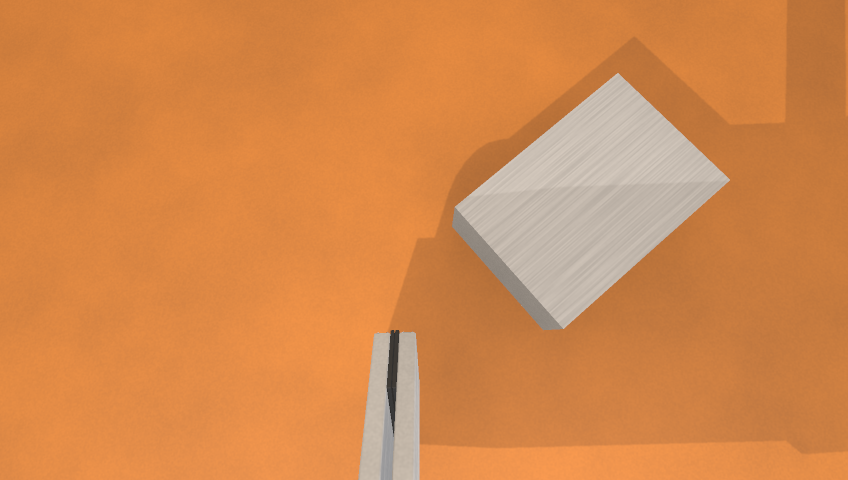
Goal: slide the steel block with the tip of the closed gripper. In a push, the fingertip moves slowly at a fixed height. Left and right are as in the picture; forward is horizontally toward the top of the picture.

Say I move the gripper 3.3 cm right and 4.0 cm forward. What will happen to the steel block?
It slides, and turns clockwise by about 15° (seen from above).

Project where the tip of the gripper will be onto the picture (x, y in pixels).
(518, 210)

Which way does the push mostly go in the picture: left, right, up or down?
up

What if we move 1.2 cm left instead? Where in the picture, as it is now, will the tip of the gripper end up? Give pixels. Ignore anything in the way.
(351, 358)
